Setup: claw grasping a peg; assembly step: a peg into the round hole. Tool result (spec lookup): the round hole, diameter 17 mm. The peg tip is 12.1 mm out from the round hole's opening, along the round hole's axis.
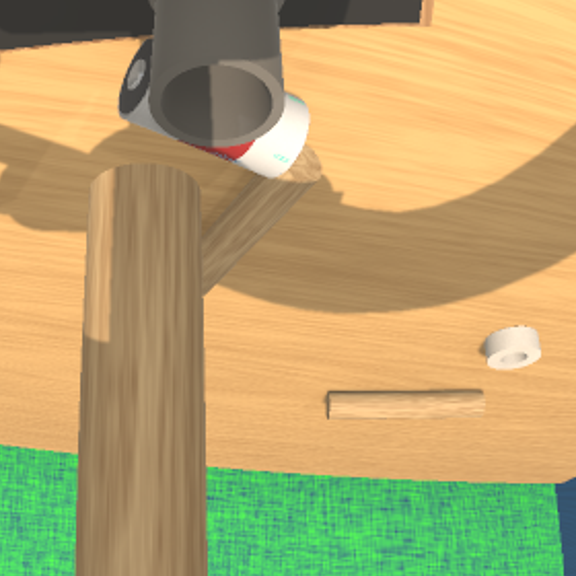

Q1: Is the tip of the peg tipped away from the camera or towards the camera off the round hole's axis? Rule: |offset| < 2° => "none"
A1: Towards
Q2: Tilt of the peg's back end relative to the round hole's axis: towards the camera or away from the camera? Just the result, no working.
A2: Away
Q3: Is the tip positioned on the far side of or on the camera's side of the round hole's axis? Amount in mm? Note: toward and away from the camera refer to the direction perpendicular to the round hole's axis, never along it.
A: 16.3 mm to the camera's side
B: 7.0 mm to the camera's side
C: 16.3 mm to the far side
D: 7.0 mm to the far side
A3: D
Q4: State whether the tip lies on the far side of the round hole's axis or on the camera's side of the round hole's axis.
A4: Far side
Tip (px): (144, 193)
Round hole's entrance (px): (216, 104)
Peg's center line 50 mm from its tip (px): (141, 537)
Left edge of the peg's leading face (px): (89, 193)
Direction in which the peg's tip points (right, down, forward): [0.00, -0.91, 0.42]
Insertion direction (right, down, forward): [0.04, -0.87, 0.49]
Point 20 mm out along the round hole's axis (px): (216, 213)
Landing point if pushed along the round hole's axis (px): (149, 131)
